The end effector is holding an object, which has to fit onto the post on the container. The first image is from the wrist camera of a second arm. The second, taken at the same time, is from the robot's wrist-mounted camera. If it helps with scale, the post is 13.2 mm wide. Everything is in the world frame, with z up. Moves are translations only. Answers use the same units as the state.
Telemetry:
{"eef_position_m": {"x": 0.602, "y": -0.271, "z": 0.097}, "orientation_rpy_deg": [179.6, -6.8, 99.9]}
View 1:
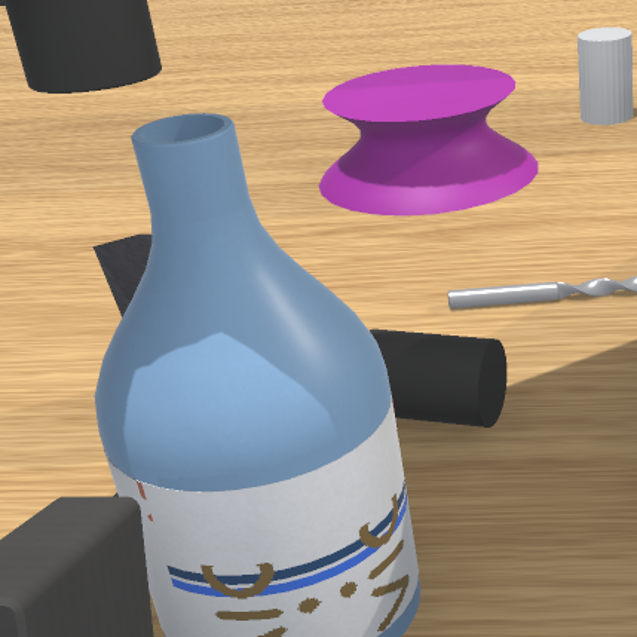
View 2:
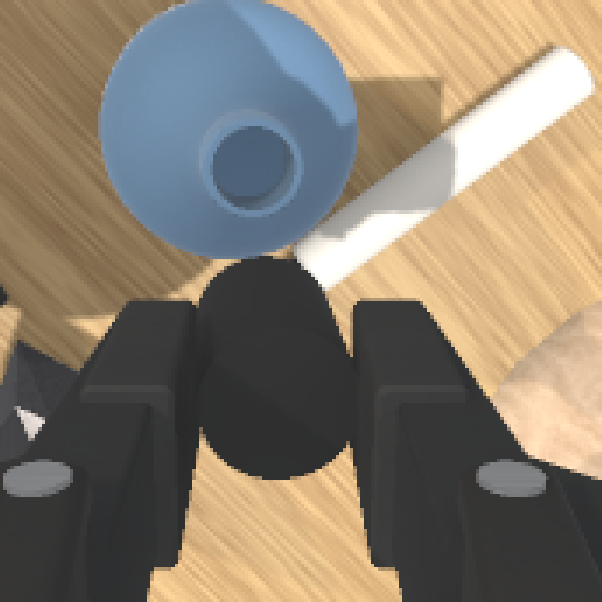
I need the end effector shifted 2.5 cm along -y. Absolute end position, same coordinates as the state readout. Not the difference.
{"x": 0.602, "y": -0.296, "z": 0.097}
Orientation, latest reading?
[179.6, -6.8, 99.9]
